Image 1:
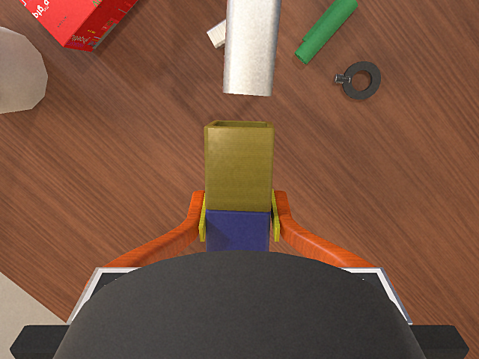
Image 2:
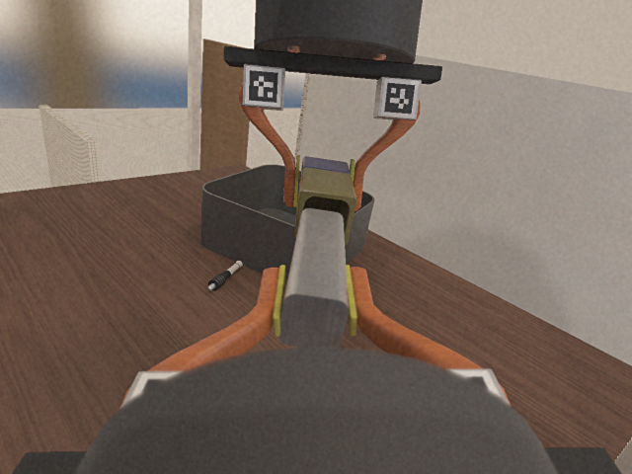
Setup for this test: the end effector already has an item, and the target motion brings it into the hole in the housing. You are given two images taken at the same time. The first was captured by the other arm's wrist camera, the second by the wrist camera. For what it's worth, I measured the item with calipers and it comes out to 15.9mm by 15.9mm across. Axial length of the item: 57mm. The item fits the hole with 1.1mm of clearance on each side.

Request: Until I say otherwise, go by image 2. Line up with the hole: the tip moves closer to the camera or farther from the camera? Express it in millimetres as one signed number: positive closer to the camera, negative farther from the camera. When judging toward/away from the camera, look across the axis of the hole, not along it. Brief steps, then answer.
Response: Image 2: tip at [320, 229], hole at [324, 219]
Image 1: tip at [247, 93], hole at [241, 123]
Let g be the gap along the axis, d the offset away from image 2's camera, and s the offset to the right in image 2
s ≈ -1.9 mm
In image 2 it looks 3.8 mm out along the axis: 0.44 g + 0.9 d + 0.01 s = 3.8
In image 1 it looks 10.1 mm out along the axis: 0.99 g + 0.1 d - 0.01 s = 10.1
Solving: g = 10.3 mm, d = -0.8 mm
Answer: -0.8

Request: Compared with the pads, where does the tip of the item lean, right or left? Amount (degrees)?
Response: Right, 3 degrees

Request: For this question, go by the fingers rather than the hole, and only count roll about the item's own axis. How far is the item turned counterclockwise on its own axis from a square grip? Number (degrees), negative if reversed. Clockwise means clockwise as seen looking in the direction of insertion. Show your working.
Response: Across its tip, its midline runs from [299, 226] to [340, 232]
Square in the fingers, that would run from [299, 229] to [341, 230]
So it's rolled about 9° clockwise
Answer: -9

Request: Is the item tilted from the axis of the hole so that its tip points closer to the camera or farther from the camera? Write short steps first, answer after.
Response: If it were straight, the item would be seen about 27° from end-on
It's seen about 24° from end-on
Its back end leans 27 - 24 = 3° closer to the camera, so its tip points farther from the camera
Answer: Farther

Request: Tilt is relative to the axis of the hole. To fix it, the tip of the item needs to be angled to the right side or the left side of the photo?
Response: It needs to be angled to the left side.

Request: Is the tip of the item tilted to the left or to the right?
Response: The tip is tilted to the right.
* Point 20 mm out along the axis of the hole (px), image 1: [242, 61]
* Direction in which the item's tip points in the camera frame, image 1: [-0.07, 0.94, 0.33]
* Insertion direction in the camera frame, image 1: [-0.02, 0.96, 0.28]
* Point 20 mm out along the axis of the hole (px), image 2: [326, 243]
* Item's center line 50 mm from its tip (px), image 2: [314, 306]
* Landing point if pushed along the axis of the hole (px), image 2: [319, 218]
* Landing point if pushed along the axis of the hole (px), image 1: [247, 123]

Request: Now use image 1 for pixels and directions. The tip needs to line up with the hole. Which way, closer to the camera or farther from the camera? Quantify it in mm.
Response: Farther, 0.4 mm
